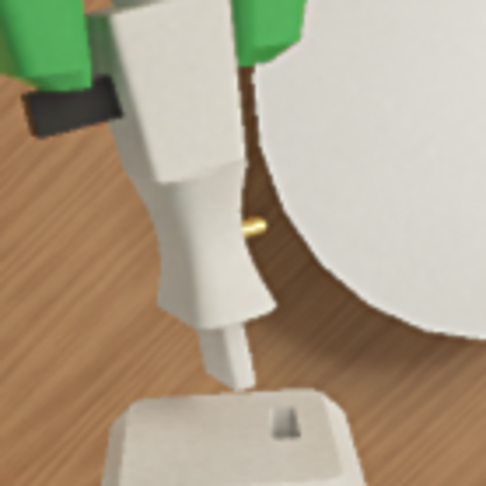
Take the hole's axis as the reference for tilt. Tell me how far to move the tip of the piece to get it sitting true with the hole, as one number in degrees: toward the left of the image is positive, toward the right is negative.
8.7°
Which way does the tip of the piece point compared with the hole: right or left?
Right
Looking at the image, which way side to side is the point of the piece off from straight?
Right
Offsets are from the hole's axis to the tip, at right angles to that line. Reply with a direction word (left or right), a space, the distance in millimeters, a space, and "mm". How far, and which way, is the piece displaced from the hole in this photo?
left 4.1 mm
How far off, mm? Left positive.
4.1 mm
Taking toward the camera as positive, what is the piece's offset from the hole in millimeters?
-1.4 mm
